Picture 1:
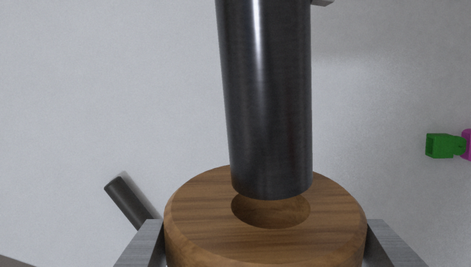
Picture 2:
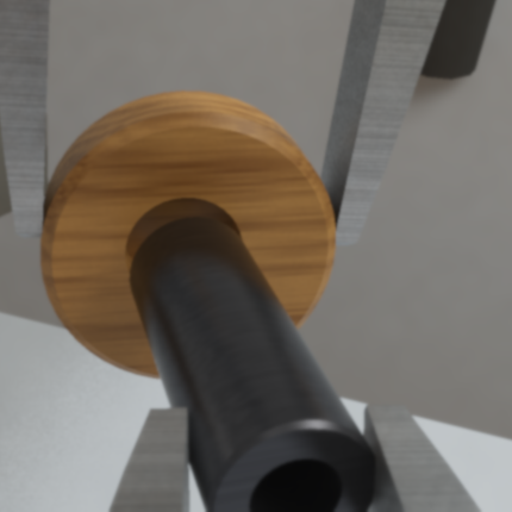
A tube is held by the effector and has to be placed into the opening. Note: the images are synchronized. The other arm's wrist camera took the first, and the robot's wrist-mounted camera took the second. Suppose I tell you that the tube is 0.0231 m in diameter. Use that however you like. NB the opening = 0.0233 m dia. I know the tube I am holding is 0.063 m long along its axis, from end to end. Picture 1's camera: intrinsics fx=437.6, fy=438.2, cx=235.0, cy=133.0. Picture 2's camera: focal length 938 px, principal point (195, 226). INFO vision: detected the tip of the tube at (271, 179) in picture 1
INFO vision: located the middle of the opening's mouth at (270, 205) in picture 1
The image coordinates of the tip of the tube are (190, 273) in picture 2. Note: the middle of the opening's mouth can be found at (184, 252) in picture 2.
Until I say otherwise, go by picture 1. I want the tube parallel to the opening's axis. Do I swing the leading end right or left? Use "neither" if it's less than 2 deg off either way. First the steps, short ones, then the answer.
Leading end at (271, 179)
30 mm back along its center line: (266, 76)
If it were straight, that would be at (276, 76)
The difference has a component of 10.3 px left
At about 3.88 px/mm, that's 10.3 / 3.88 = 2.7 mm
Its rear end leans asin(2.7 / 30) = 5° that way, so its leading end points right
Answer: Left
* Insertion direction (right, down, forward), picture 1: [-0.01, 0.92, 0.38]
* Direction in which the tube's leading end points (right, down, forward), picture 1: [0.08, 0.92, 0.38]
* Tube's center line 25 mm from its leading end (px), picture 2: (223, 342)
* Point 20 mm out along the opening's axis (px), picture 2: (198, 301)
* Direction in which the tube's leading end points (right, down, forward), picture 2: [-0.22, -0.41, 0.88]
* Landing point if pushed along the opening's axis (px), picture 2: (184, 252)
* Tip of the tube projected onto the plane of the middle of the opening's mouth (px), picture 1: (270, 205)
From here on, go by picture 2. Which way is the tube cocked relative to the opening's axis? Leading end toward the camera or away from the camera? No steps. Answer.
Toward
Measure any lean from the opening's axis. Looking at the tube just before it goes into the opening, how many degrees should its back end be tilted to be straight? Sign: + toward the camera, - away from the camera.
+2°
